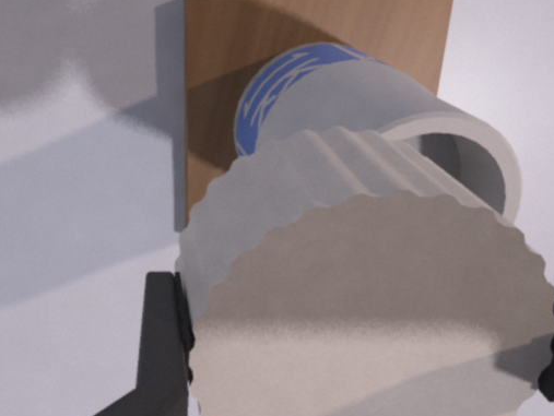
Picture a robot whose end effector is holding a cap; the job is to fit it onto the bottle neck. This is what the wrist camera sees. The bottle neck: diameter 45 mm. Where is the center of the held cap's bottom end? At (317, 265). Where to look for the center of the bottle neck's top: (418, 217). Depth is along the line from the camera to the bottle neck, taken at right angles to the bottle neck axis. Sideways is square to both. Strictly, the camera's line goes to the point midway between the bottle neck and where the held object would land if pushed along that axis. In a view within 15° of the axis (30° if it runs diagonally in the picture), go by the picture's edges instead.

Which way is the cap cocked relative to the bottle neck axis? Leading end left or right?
right
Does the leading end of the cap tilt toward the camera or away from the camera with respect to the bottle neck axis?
away
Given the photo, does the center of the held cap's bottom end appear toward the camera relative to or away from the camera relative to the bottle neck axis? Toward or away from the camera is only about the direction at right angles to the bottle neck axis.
toward
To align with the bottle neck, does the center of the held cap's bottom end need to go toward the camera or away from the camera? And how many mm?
away, 21.2 mm
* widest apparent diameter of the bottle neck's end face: 218 px
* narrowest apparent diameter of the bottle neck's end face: 169 px
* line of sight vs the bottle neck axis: 37°
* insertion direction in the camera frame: [-0.07, -0.44, 0.89]
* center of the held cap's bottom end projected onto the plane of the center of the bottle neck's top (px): (283, 216)
